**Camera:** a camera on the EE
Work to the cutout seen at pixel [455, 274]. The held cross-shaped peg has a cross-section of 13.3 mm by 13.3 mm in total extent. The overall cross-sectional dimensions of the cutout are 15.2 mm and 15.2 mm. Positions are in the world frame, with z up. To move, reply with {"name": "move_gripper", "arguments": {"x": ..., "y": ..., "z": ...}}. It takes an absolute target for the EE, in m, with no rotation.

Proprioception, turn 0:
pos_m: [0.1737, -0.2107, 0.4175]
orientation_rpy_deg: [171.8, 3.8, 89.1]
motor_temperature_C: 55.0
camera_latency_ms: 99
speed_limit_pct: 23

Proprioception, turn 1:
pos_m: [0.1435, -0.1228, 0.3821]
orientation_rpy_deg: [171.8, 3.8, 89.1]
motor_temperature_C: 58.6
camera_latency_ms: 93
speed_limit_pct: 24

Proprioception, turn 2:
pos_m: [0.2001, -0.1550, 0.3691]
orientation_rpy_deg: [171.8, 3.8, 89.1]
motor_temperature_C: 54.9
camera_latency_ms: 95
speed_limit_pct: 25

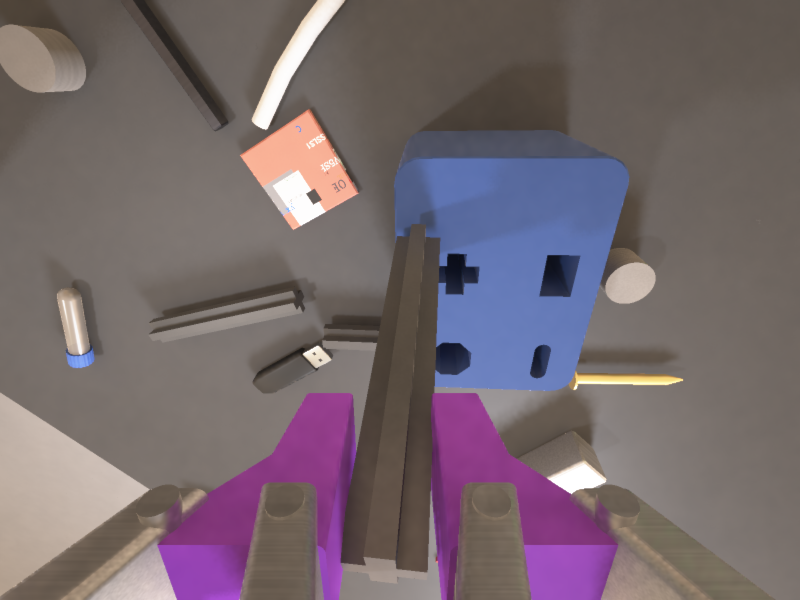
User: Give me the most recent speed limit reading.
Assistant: 25%
